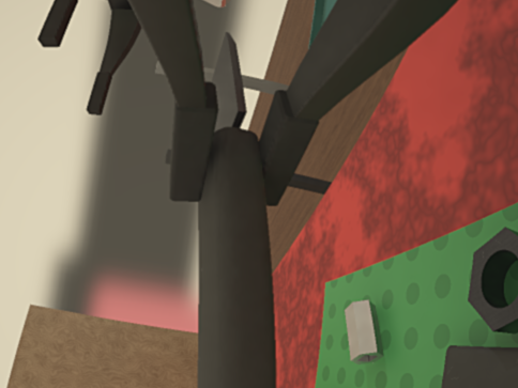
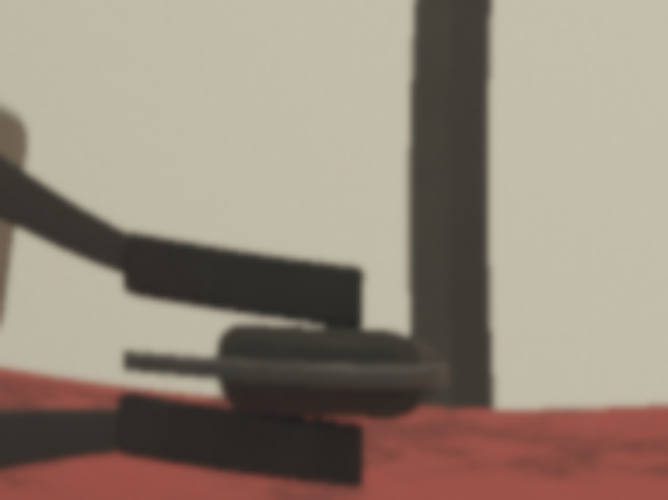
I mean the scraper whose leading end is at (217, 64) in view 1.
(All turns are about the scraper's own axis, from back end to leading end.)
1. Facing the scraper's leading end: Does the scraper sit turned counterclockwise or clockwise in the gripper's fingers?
counterclockwise
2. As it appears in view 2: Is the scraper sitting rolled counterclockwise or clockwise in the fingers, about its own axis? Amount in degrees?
4° counterclockwise
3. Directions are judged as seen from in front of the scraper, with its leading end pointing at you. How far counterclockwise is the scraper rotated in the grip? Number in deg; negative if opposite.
4
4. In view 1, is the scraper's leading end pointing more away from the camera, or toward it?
away
